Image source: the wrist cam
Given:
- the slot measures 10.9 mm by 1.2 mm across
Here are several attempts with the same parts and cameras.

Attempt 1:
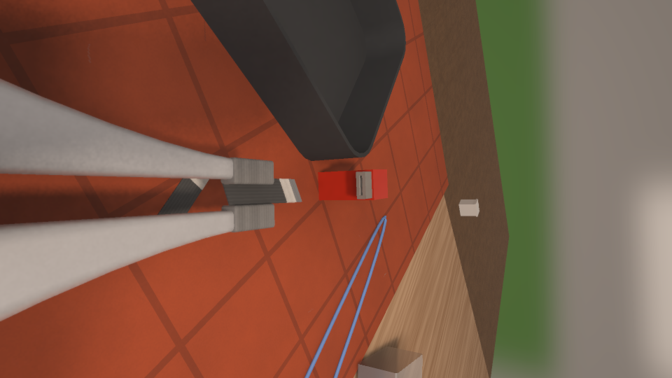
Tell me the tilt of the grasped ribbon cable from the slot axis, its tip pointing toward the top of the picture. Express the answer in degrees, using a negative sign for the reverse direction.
-2
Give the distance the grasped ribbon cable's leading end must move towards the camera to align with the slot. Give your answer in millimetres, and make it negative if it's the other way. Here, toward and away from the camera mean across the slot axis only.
-2.2
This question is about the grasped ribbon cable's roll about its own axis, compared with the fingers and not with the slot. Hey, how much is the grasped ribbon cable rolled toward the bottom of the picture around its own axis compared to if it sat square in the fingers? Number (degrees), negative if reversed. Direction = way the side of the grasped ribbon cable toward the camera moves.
-22
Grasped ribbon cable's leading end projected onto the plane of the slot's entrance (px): x=364, y=185

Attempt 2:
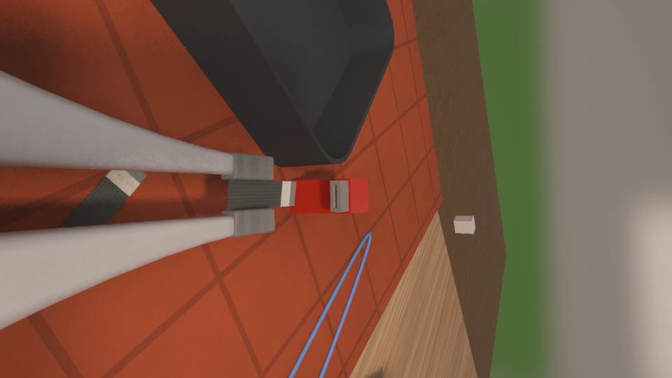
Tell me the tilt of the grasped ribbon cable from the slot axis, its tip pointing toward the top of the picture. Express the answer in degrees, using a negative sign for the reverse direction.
0
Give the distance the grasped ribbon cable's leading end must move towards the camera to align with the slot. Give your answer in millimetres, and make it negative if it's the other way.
3.3
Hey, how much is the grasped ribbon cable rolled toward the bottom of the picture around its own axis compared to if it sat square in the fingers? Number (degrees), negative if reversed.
7
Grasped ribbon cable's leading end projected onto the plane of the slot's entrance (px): x=329, y=192

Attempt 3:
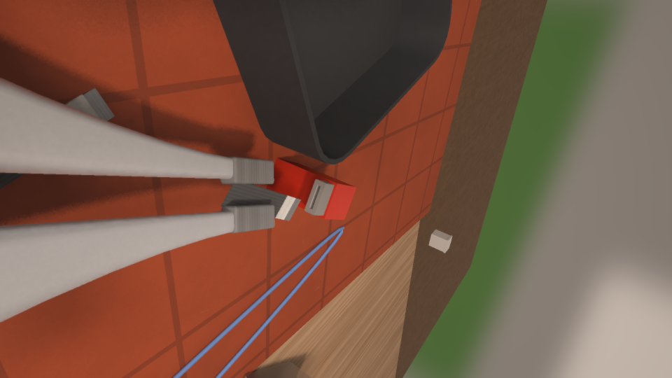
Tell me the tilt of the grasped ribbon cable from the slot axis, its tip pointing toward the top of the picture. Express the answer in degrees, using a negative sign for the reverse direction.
-6
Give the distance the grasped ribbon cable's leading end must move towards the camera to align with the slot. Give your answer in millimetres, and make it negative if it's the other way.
2.4
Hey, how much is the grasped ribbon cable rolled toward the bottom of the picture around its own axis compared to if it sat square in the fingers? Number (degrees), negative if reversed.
29
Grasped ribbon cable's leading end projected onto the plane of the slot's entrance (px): x=309, y=210
